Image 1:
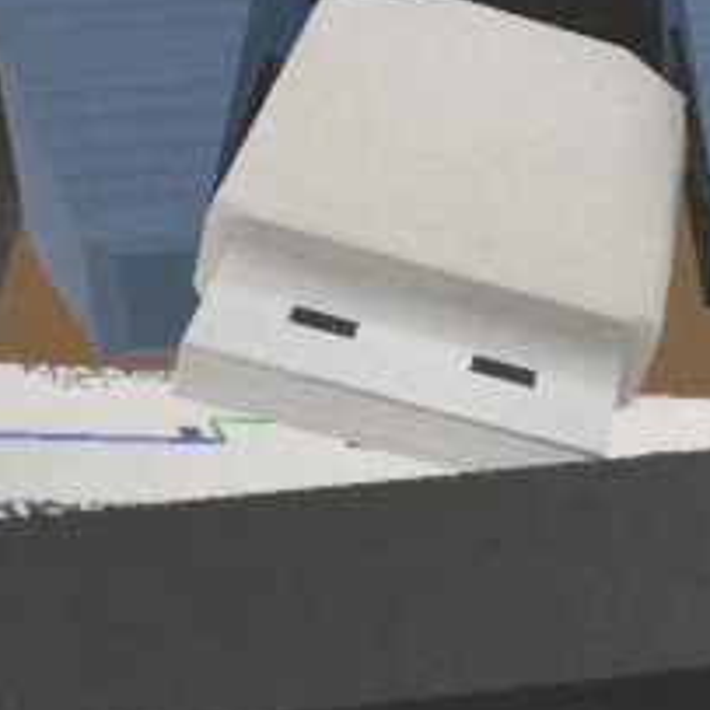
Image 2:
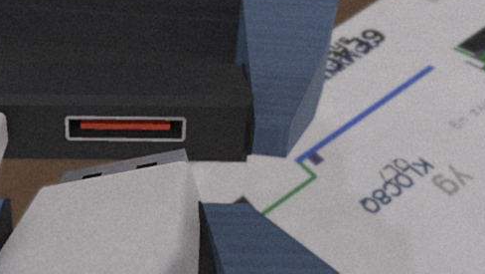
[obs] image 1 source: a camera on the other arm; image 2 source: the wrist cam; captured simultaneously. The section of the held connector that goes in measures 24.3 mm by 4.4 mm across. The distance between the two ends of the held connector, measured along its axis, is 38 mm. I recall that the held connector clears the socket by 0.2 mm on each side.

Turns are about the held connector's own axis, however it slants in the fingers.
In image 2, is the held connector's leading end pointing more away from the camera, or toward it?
Away
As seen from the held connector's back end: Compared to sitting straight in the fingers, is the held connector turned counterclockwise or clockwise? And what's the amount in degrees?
Counterclockwise, 18°
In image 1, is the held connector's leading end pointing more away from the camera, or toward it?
Toward
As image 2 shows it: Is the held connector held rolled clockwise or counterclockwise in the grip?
Counterclockwise
